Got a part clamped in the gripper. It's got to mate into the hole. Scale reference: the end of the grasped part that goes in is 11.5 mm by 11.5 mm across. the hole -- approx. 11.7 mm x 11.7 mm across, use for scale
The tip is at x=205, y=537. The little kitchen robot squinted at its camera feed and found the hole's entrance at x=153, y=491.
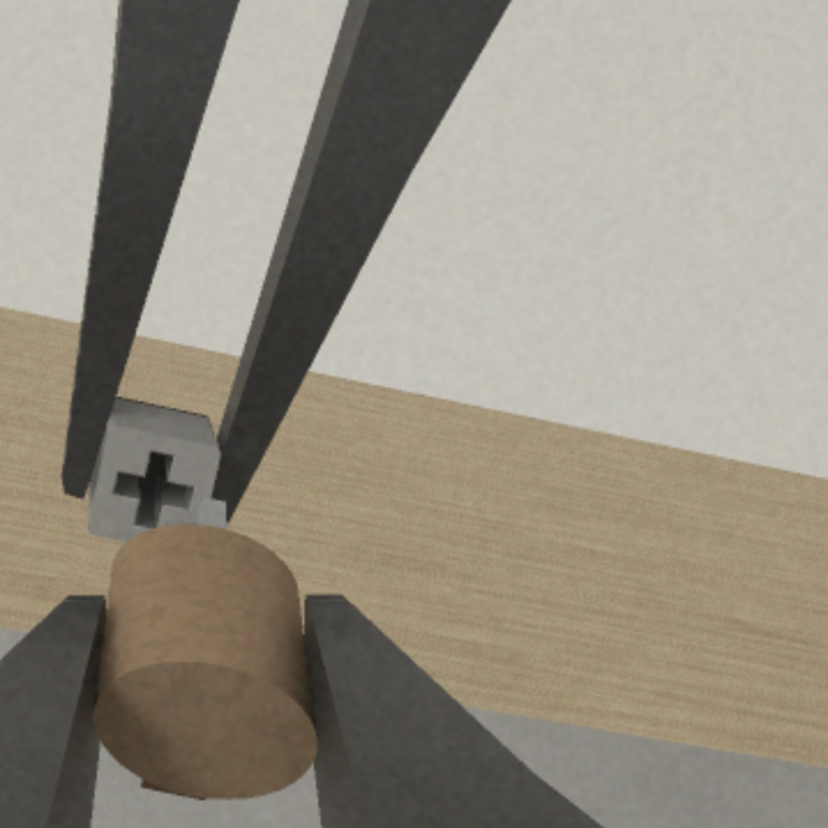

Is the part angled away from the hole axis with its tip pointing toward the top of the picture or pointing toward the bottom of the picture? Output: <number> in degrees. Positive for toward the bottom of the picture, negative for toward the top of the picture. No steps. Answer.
-1
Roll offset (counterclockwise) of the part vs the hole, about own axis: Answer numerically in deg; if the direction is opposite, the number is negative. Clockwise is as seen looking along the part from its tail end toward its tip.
0
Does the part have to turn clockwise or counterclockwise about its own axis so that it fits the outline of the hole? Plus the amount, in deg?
0°
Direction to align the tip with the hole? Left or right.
left
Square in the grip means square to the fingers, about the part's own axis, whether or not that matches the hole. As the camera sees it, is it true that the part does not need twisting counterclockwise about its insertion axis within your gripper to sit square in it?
No
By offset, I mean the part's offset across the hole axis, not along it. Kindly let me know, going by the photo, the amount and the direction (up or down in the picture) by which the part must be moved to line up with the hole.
Up, 2.0 mm
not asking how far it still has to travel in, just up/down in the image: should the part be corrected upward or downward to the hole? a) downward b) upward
b
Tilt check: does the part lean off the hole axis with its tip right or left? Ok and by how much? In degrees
right, 3°
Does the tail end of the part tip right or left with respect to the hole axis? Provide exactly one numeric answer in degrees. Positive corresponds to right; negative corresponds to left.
-3
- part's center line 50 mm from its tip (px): x=205, y=662
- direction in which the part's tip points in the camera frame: [0.01, -0.28, 0.96]
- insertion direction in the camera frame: [-0.04, -0.26, 0.96]
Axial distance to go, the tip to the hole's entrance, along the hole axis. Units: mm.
Can't tell exactly from nearly end-on: about 5 to 31 mm. A look from the side would settle it.
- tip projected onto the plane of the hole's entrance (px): x=197, y=503
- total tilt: 3°
